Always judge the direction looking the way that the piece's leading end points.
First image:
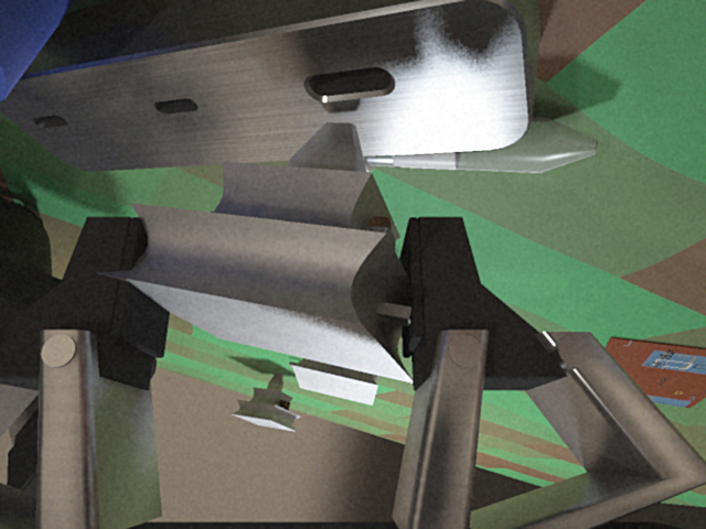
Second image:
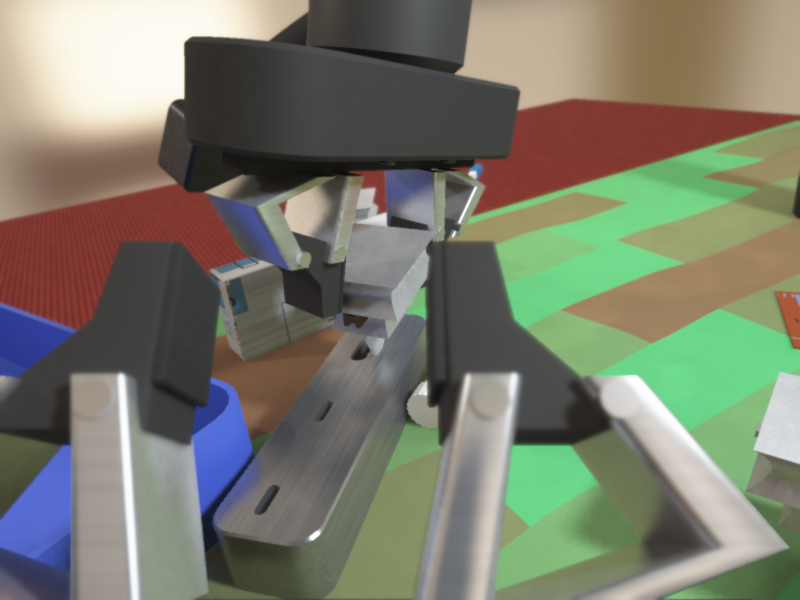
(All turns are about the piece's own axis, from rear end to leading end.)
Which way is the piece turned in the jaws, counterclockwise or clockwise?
Counterclockwise

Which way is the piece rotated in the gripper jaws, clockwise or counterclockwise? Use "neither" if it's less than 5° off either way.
Counterclockwise
